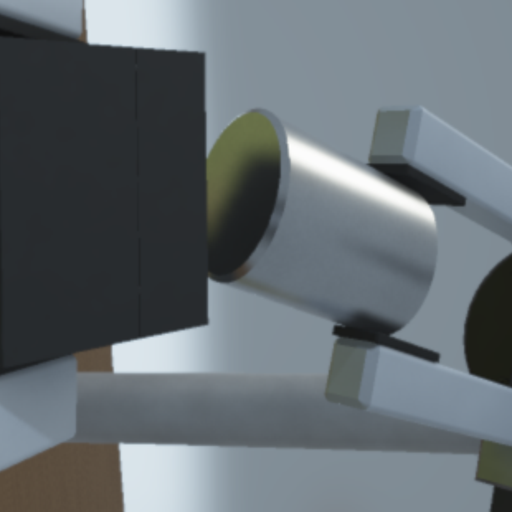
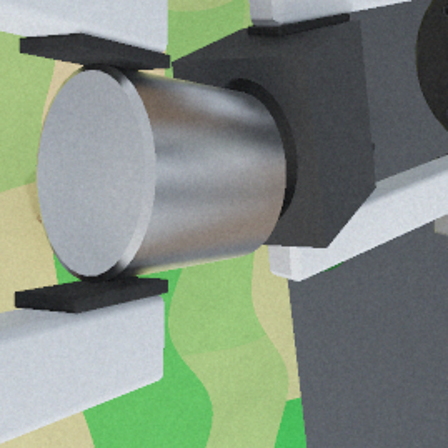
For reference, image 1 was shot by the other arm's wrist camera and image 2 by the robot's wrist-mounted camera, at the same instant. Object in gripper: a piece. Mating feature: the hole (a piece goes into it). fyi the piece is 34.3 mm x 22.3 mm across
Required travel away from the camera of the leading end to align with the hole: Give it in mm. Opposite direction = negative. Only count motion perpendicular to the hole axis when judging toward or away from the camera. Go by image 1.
6.0
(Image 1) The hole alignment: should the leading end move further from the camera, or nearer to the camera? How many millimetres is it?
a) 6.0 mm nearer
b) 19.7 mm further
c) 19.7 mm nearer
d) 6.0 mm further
d
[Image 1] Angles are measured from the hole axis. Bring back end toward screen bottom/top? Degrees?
Toward screen top, 19°
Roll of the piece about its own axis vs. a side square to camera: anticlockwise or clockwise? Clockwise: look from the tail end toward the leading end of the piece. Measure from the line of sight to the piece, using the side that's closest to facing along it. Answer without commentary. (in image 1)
clockwise
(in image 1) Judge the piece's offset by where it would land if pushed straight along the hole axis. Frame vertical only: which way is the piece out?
Toward the bottom
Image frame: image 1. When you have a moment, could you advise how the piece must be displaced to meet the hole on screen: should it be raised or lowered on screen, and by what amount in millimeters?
Raised, 2.2 mm
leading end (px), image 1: [235, 192]
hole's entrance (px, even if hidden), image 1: [137, 186]
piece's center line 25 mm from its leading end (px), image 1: [312, 226]
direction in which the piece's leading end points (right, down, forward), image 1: [-0.74, -0.29, -0.61]
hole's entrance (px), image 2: [248, 154]
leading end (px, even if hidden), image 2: [237, 174]
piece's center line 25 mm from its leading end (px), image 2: [182, 173]
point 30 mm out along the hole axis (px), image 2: [190, 198]
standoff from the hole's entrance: 19.3 mm
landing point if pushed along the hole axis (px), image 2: [271, 146]
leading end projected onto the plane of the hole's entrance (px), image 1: [162, 197]
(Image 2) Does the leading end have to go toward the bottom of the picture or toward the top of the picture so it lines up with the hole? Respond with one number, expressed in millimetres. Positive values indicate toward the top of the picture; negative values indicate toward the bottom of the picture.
-2.8
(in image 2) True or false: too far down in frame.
False
